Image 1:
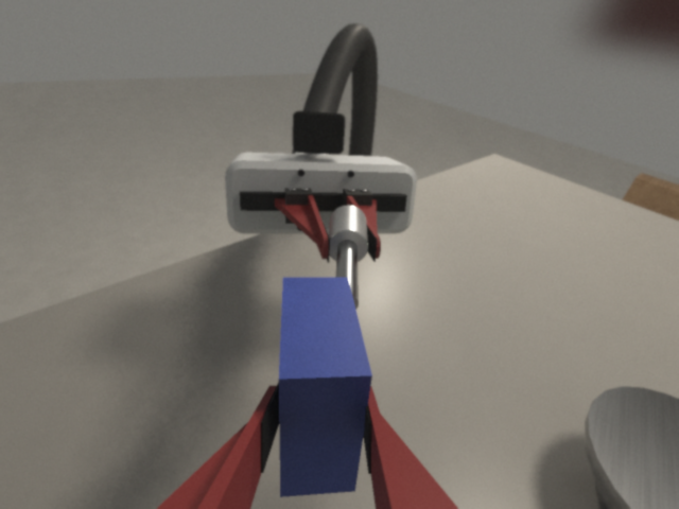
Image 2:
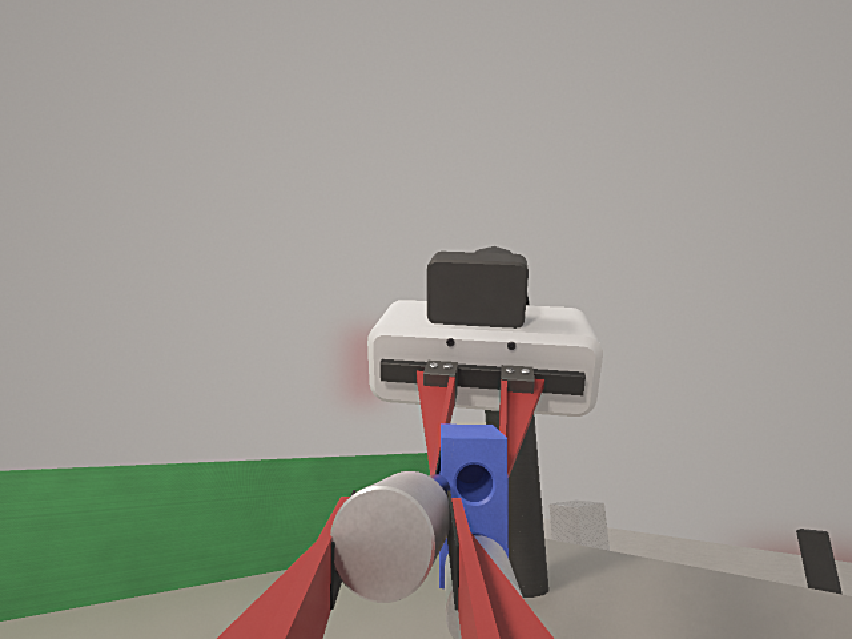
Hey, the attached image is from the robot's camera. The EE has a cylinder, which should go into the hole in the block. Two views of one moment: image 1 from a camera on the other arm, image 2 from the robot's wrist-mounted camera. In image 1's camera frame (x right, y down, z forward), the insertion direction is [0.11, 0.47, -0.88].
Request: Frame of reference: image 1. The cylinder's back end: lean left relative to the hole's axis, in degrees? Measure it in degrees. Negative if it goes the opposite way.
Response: -8

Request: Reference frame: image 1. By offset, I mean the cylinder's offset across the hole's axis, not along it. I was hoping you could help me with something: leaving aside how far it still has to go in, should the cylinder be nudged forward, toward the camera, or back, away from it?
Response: forward

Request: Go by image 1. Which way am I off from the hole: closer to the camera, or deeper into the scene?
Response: Deeper into the scene.

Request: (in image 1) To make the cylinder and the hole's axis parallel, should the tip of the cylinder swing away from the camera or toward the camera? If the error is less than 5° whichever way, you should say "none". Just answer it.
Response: none
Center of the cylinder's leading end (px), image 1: [346, 303]
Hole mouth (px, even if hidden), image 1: [313, 311]
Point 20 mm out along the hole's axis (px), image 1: [311, 280]
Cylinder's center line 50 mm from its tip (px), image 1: [347, 235]
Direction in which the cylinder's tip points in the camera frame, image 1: [-0.03, 0.54, -0.84]
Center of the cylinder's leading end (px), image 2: [435, 490]
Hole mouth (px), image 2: [474, 483]
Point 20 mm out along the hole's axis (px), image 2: [479, 499]
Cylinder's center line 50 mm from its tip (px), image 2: [399, 525]
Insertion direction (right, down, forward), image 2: [0.03, 0.13, 0.99]
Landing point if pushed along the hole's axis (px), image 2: [435, 485]
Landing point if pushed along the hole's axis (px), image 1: [348, 313]
